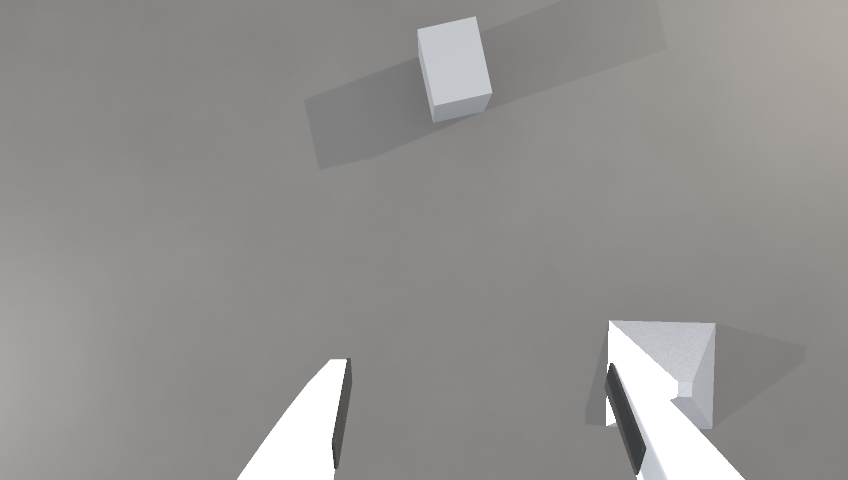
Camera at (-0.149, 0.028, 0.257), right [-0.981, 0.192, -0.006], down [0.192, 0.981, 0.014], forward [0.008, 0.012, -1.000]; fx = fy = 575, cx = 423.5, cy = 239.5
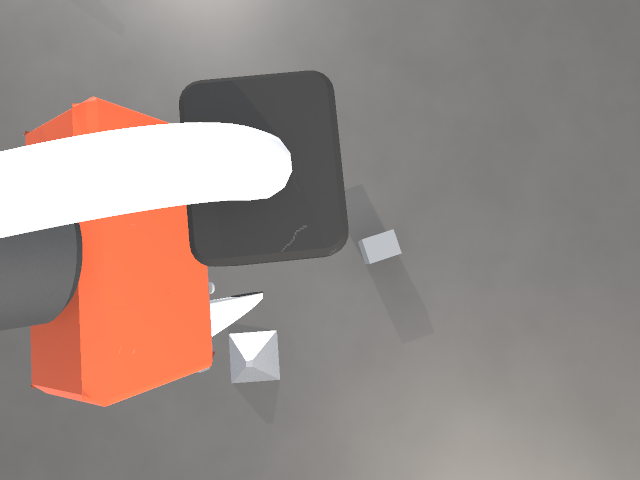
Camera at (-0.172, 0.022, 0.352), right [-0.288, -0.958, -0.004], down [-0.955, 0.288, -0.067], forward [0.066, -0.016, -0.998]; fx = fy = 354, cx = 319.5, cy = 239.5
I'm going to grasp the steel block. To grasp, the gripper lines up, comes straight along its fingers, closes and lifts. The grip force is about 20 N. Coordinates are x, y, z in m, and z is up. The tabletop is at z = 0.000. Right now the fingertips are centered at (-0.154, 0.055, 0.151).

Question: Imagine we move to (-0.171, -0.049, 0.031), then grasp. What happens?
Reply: It's held firmly, and lifts cleanly.
